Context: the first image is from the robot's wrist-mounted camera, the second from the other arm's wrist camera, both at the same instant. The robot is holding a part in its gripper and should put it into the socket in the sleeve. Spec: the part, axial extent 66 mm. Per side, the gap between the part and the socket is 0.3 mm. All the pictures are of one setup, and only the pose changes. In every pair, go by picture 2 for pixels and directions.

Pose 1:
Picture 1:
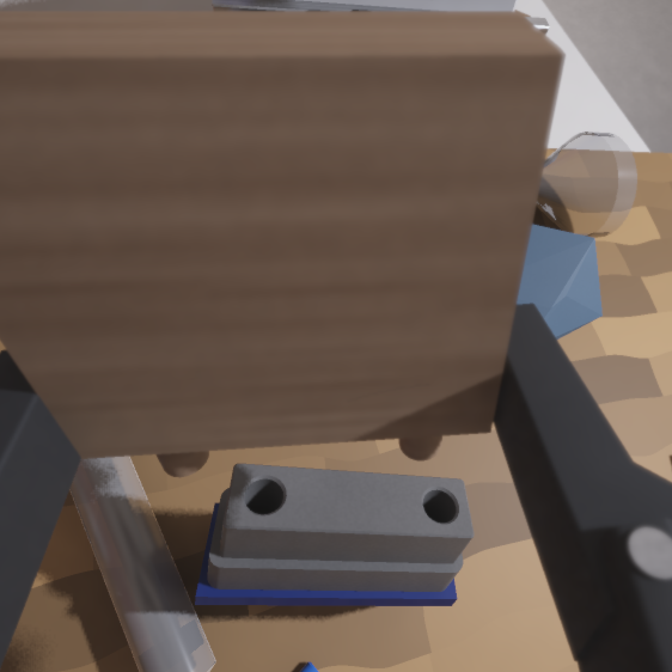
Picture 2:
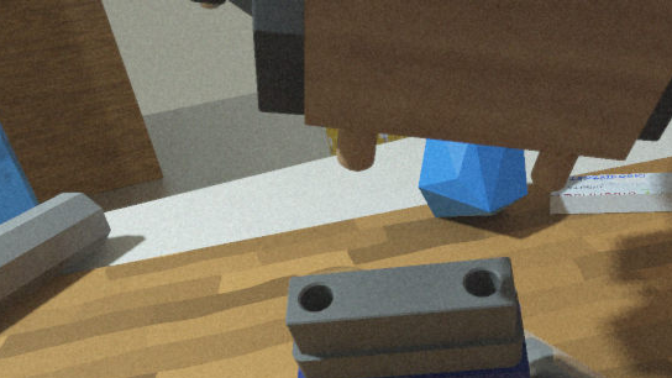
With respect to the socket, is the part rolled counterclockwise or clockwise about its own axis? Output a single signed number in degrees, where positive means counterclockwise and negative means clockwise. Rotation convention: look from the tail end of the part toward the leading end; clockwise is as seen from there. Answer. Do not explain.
0
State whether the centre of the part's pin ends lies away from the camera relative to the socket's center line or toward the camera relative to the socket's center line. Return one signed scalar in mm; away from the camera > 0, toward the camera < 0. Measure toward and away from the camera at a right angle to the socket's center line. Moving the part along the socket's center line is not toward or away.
6.2
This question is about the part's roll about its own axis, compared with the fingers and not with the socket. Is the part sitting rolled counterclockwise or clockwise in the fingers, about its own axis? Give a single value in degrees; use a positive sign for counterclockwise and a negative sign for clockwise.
-4

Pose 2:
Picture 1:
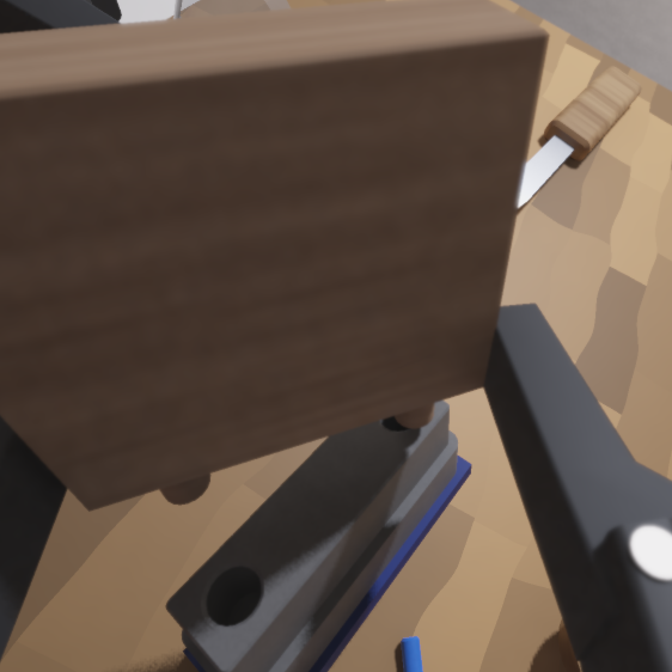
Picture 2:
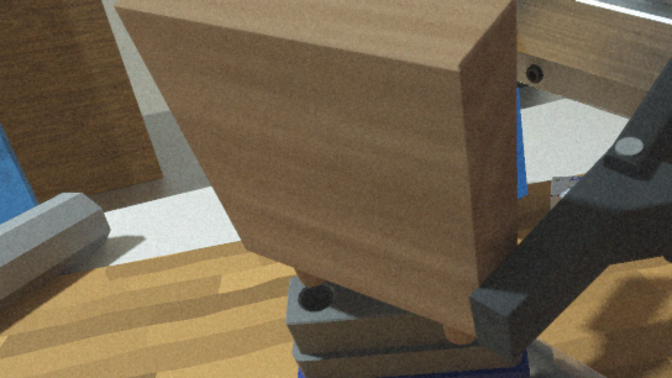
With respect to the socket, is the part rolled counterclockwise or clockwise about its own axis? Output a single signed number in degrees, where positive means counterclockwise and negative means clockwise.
-31
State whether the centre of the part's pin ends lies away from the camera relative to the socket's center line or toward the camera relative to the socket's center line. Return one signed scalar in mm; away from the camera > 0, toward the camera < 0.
-6.0
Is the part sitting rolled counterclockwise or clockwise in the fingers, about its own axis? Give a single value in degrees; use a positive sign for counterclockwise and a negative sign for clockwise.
12

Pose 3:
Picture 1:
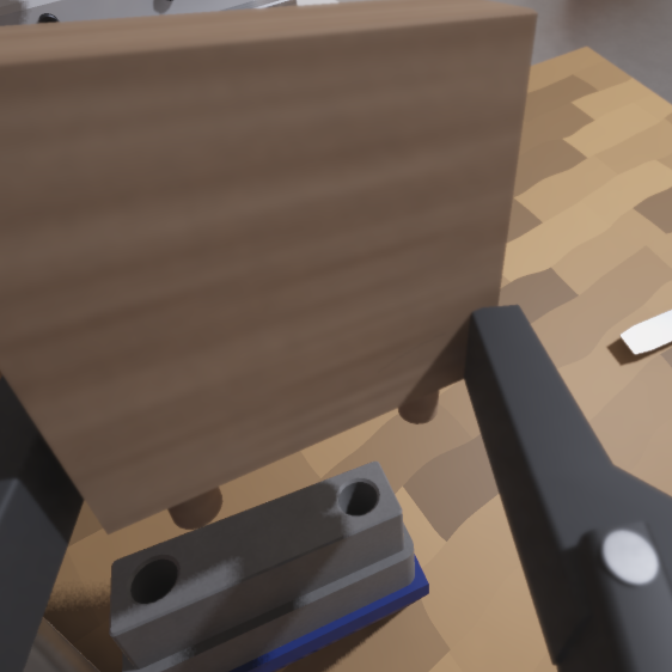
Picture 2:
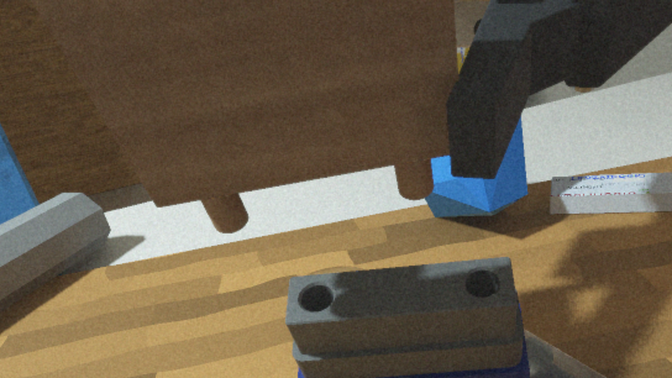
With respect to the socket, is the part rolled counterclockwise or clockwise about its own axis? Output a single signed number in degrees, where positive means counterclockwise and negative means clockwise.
6
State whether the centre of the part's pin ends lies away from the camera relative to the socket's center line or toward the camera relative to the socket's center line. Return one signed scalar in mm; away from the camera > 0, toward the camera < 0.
8.0
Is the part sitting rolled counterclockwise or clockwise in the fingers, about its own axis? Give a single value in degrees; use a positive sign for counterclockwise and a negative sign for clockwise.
21
